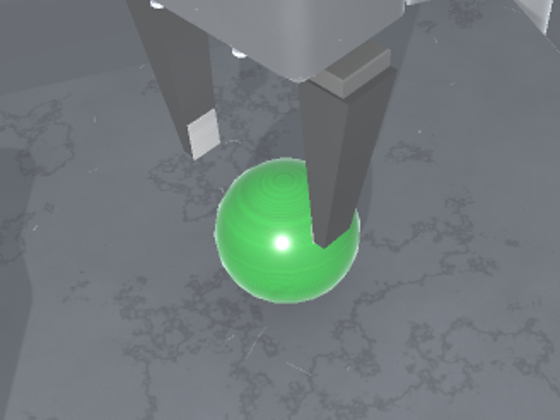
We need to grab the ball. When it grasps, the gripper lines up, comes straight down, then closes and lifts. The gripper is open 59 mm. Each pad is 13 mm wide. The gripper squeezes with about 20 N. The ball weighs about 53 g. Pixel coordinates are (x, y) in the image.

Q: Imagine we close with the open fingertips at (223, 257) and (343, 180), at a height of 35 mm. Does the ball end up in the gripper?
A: Yes
